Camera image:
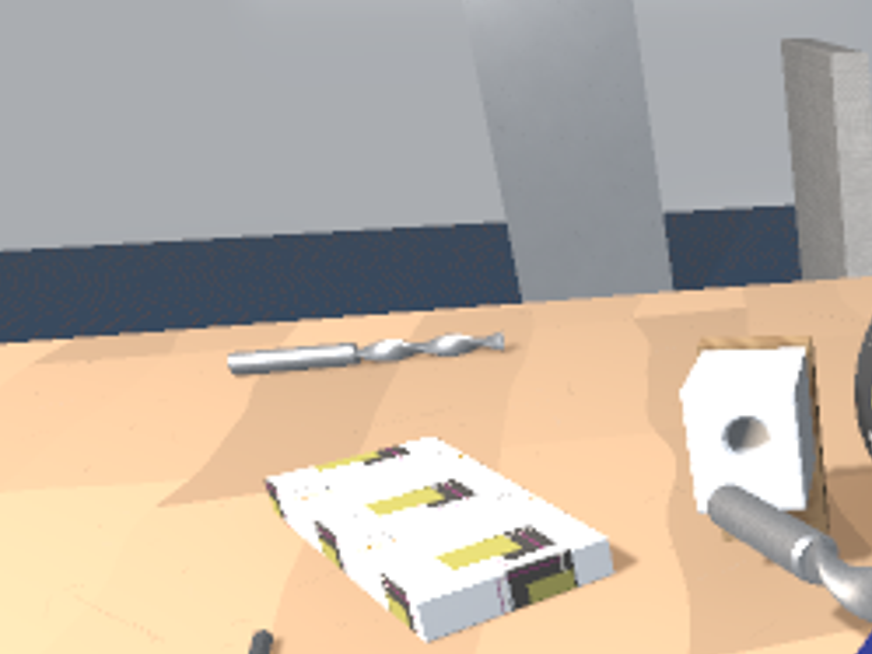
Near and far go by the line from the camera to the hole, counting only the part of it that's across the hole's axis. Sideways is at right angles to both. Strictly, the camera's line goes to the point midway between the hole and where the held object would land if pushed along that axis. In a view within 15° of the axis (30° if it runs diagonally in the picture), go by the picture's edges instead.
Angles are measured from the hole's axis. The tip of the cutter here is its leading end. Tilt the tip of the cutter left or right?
Right

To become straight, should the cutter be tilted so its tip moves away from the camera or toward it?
It should be tilted so its tip moves toward the camera.

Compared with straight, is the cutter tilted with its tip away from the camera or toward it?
It's tilted with its tip away from the camera.
